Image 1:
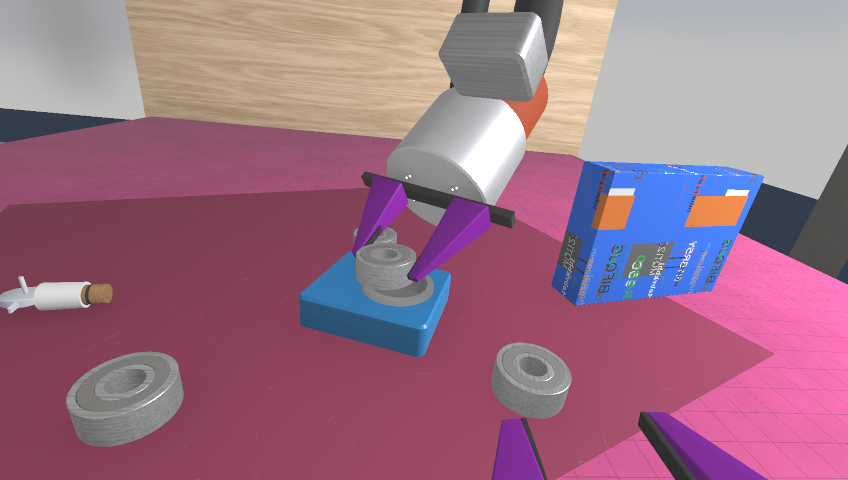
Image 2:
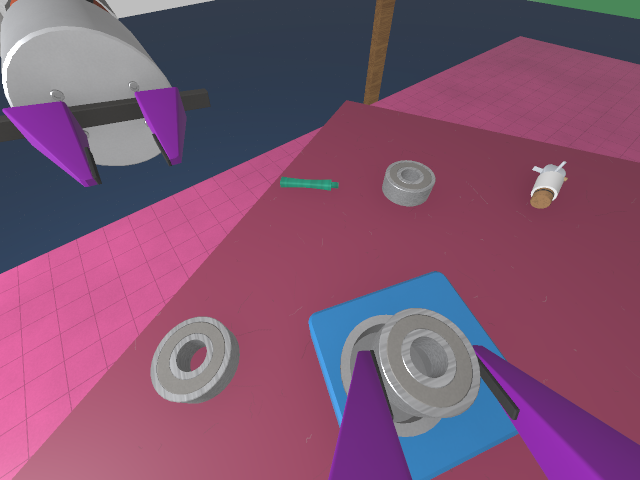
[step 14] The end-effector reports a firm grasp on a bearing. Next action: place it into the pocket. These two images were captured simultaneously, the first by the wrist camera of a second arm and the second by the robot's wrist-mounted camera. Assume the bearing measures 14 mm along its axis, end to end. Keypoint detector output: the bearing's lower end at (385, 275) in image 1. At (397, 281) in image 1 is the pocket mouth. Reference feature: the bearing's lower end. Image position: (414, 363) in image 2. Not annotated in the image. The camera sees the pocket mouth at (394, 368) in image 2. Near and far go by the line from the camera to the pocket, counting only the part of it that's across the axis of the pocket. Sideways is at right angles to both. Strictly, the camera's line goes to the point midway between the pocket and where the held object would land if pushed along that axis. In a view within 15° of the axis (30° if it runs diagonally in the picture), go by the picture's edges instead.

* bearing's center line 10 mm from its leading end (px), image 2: (424, 358)
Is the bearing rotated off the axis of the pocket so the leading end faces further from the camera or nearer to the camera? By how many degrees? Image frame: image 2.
nearer, 3°
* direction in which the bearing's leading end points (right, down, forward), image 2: [-0.04, 0.59, 0.81]
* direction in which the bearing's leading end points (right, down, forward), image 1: [-0.05, 0.93, 0.36]
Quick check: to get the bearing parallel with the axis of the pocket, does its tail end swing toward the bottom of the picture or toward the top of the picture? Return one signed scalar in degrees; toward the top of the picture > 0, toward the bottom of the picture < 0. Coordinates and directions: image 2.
2
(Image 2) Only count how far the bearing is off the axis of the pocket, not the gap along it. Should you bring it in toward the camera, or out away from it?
In toward the camera
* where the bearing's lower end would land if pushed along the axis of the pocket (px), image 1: (385, 277)
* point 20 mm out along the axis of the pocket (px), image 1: (400, 250)
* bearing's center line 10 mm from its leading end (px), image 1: (386, 260)
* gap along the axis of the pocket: 0.12 cm
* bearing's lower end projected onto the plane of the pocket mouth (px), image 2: (413, 363)
